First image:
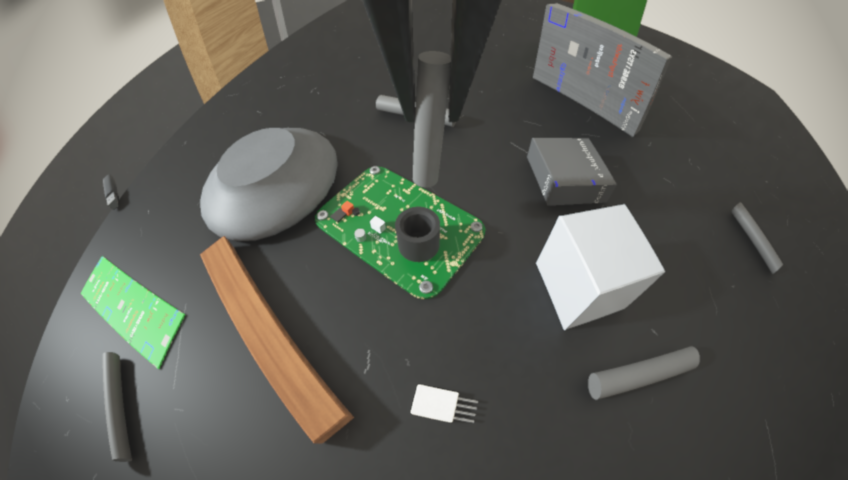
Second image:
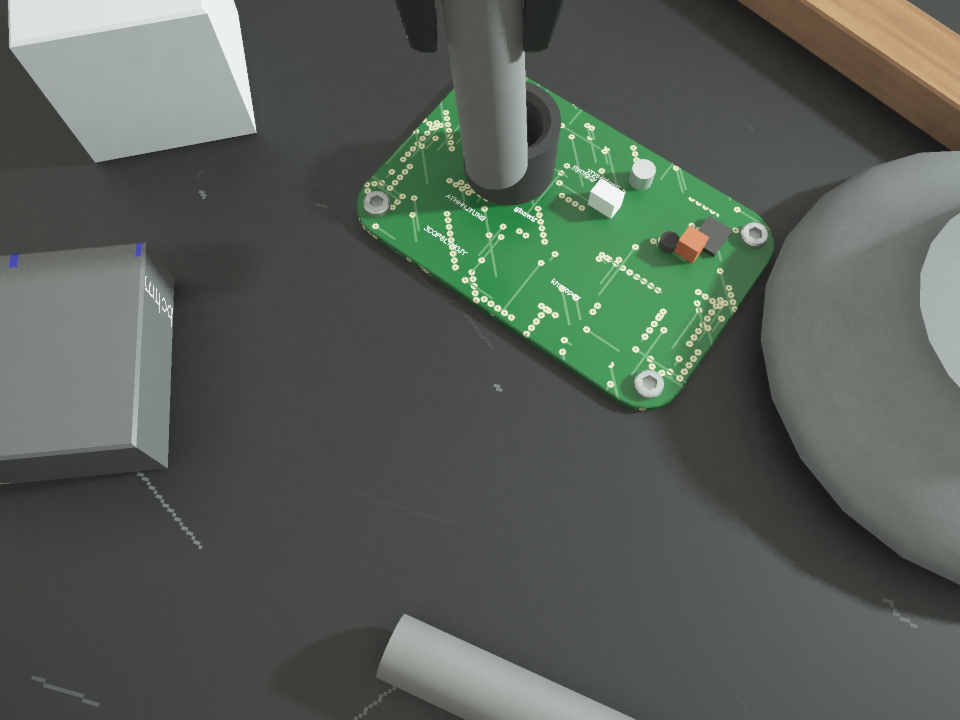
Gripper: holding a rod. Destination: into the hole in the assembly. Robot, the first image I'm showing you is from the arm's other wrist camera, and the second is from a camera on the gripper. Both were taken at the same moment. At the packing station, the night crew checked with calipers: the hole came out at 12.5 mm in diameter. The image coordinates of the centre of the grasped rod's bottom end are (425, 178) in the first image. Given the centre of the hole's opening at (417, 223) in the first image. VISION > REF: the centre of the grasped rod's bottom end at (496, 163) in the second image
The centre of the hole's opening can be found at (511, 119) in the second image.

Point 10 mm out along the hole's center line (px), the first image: (416, 208)
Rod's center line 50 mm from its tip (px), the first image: (434, 72)
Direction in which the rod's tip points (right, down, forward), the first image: [-0.07, 0.56, 0.82]
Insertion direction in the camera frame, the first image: [0.00, 0.57, 0.82]
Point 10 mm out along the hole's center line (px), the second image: (513, 84)
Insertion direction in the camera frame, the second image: [0.00, 0.36, 0.93]
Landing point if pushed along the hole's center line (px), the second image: (495, 195)
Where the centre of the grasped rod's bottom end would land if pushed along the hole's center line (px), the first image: (425, 194)
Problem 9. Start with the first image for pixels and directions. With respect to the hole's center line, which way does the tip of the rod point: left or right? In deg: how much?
Left, 4°
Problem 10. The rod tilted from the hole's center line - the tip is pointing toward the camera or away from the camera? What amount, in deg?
Away, 1°
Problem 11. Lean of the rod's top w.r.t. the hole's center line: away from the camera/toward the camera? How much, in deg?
Toward, 1°
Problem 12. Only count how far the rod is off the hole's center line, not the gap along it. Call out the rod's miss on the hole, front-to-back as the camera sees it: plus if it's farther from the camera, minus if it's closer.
+17 mm
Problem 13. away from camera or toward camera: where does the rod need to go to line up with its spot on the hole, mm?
toward camera, 17 mm
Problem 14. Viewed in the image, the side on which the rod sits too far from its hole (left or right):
Right
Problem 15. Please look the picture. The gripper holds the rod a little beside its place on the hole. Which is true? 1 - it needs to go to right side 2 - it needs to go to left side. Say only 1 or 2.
2
